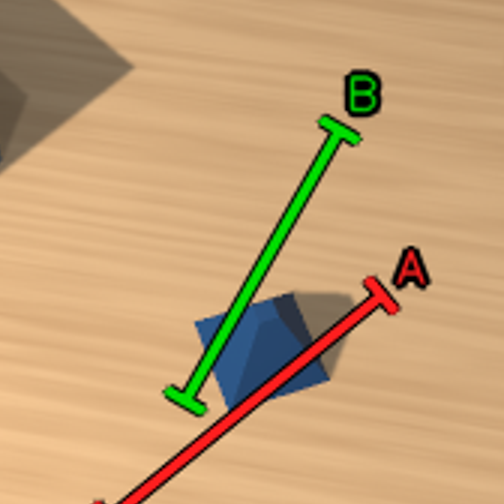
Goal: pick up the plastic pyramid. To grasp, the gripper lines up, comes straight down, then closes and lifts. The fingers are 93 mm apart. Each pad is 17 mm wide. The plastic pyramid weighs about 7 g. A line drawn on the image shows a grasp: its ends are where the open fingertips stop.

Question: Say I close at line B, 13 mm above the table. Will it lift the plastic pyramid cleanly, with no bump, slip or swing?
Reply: No
